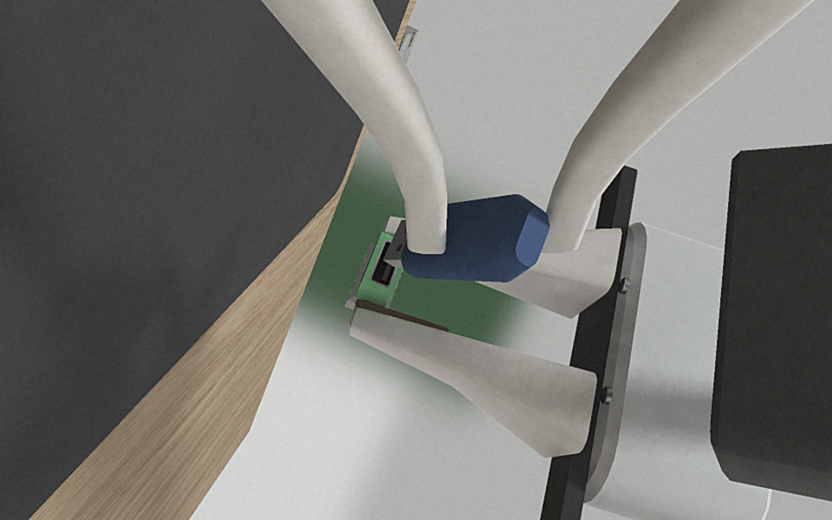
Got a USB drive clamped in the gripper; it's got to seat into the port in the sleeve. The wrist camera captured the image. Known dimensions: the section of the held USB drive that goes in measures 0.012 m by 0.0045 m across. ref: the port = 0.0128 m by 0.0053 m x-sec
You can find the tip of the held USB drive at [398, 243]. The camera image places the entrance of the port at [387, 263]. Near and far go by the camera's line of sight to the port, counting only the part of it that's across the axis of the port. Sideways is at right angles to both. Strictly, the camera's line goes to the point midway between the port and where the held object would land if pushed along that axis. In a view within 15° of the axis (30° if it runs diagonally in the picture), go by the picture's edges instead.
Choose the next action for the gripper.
Tilt the USB drive's rear end 26.1 deg left and 5.5 deg away from the camera, pivoting on its tip. Then slide it straight in.
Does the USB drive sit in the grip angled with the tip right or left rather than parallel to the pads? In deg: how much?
left, 34.9 deg
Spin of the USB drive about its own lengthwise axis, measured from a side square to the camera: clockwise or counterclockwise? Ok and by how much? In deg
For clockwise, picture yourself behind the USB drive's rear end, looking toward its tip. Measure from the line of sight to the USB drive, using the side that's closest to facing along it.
clockwise, 31.1 deg
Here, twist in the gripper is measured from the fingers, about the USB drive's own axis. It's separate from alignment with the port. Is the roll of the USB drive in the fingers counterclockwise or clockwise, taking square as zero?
clockwise
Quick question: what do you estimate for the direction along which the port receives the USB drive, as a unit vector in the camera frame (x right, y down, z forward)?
[-0.24, 0.32, 0.92]
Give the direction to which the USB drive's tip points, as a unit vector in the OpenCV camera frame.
[-0.55, 0.00, 0.83]
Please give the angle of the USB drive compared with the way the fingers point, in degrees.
45.6 deg
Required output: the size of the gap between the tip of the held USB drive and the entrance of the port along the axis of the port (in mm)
16 mm
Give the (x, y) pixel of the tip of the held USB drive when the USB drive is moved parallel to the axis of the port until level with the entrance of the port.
[386, 263]
